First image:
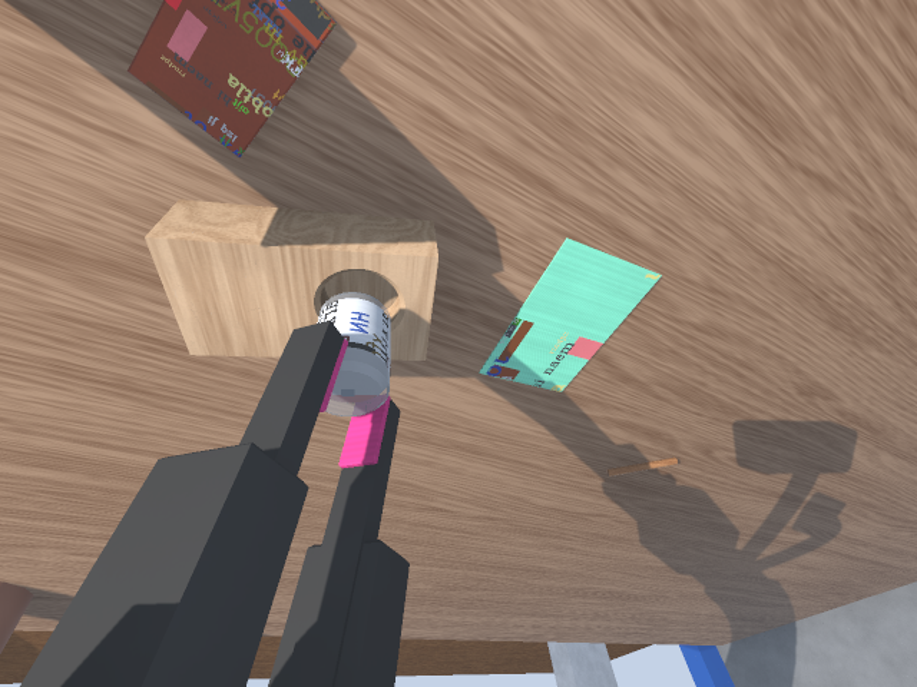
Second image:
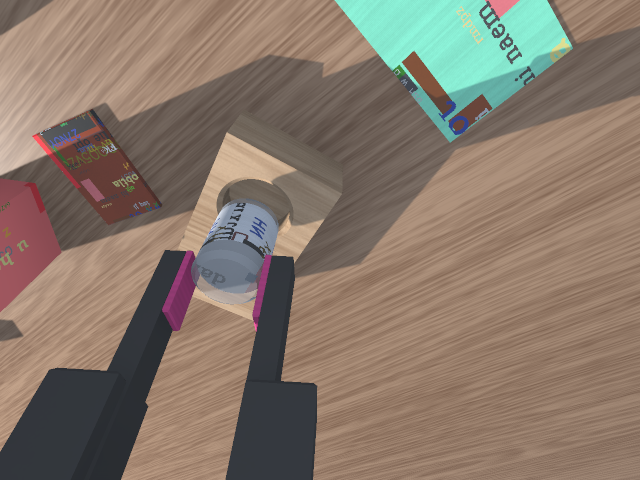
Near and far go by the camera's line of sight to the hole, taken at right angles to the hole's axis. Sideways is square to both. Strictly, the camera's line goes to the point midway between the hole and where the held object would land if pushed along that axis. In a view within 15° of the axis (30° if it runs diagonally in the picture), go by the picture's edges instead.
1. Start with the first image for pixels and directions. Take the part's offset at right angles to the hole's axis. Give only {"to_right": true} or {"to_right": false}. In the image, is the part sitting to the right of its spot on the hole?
{"to_right": false}

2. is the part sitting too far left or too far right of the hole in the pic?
too far left
